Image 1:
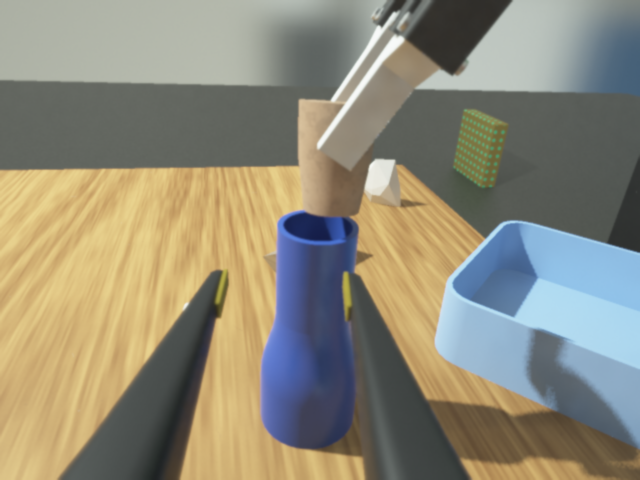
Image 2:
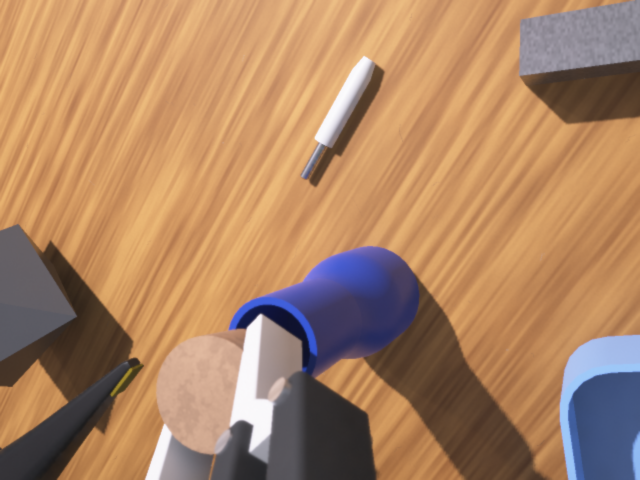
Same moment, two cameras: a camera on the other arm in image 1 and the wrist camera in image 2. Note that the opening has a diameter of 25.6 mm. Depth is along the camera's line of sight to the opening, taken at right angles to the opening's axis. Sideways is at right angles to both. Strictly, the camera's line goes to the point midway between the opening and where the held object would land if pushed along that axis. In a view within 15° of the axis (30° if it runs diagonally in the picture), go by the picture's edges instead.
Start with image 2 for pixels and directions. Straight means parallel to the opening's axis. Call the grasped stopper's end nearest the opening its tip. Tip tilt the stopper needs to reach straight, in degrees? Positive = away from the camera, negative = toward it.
-9.3°
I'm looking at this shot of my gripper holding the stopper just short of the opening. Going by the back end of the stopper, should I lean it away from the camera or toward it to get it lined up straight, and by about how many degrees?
Away from the camera, 9.3°
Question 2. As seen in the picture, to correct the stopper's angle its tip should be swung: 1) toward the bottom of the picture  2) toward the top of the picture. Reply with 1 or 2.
2
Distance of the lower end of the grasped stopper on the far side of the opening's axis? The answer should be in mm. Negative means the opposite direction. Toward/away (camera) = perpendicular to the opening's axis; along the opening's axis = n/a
-0.5
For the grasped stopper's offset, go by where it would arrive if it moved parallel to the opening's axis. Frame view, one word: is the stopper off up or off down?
down
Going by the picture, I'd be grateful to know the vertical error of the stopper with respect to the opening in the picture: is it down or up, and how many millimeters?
Down, 4.3 mm
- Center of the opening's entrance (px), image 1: (318, 225)
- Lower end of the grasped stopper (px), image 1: (331, 209)
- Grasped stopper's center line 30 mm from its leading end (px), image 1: (337, 123)
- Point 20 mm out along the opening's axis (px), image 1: (321, 173)
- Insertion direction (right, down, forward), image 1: [-0.05, 0.89, 0.45]
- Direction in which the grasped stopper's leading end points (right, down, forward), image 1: [-0.06, 0.95, 0.30]
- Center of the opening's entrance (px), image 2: (270, 347)
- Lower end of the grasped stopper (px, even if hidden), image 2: (267, 365)
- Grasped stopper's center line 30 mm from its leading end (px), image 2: (221, 388)
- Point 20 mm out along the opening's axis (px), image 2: (235, 365)
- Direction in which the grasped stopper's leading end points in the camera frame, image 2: [0.28, 0.02, 0.96]
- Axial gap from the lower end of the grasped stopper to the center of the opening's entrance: 6.7 mm
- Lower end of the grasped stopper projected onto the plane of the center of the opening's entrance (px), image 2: (278, 359)
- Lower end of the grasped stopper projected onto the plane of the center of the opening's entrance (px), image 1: (329, 226)
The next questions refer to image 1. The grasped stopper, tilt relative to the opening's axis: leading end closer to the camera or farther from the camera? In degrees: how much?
Closer, 9.5°
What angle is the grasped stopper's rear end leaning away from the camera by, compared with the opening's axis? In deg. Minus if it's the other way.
9.5
